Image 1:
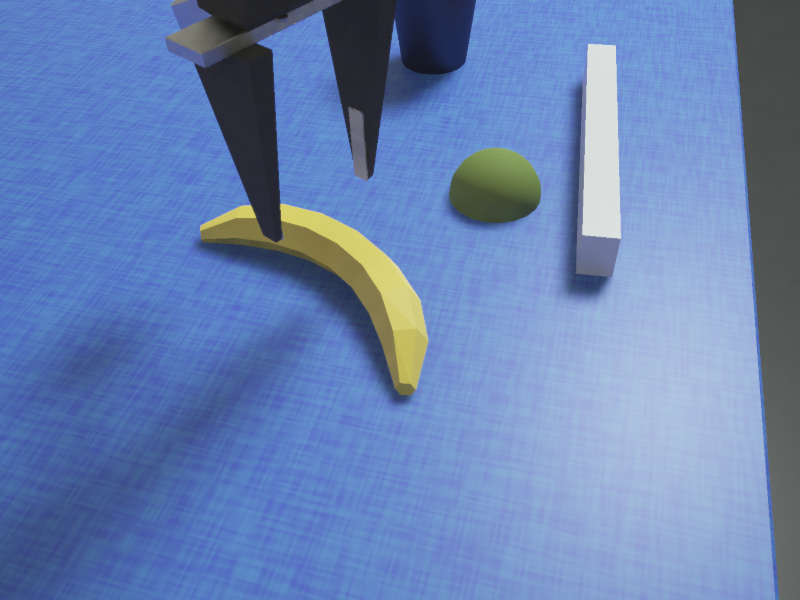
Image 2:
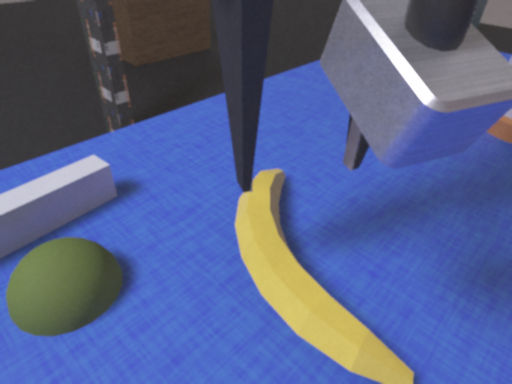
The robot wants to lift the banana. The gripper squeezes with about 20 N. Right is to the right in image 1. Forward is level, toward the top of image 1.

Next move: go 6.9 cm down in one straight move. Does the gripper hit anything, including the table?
Yes
